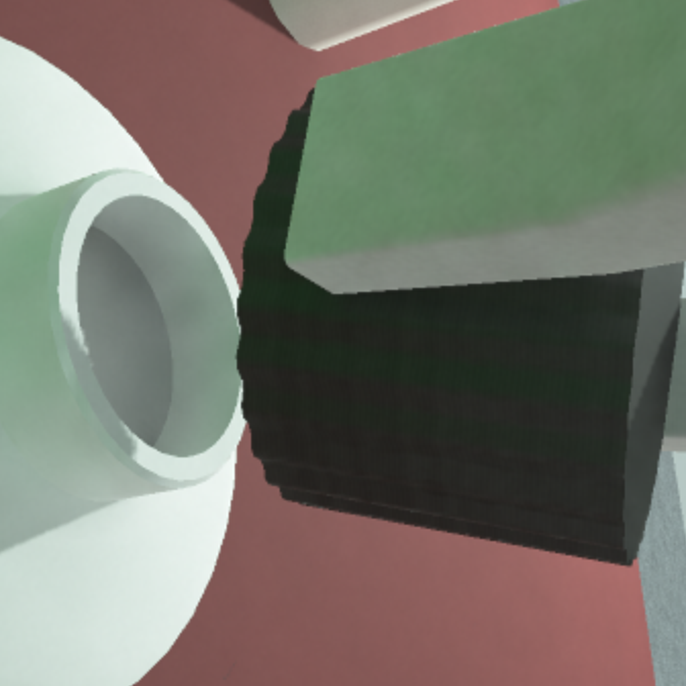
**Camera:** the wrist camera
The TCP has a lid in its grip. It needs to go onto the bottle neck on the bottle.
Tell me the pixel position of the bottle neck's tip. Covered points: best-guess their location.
(167, 324)

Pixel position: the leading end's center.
(334, 294)

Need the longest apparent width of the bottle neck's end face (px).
315 px

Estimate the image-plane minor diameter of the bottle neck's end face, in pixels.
181 px

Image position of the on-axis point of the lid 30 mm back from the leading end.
(651, 326)

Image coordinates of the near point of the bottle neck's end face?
(68, 349)

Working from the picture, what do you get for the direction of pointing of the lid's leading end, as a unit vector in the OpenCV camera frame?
[-0.91, -0.11, 0.39]

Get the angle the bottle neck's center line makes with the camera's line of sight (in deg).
56°

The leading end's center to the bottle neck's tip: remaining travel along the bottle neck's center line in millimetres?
20.7 mm

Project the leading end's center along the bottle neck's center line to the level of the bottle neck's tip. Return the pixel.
(166, 338)

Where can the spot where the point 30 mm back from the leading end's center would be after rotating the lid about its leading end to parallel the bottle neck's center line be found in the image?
(642, 214)

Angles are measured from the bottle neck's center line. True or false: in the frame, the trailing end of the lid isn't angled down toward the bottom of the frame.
False

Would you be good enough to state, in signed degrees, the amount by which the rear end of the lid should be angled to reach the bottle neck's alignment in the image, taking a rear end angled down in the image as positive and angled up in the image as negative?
-19°

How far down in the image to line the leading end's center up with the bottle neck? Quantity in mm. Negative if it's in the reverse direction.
-1.5

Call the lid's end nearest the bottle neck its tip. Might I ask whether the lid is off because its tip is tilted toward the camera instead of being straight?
Yes

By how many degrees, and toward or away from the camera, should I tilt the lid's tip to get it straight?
2 degrees, away from the camera.

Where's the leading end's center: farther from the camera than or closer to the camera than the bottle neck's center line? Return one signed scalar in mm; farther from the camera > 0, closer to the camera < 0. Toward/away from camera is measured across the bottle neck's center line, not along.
-1.0

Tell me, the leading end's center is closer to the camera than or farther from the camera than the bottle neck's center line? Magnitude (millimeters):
Closer, 1.0 mm
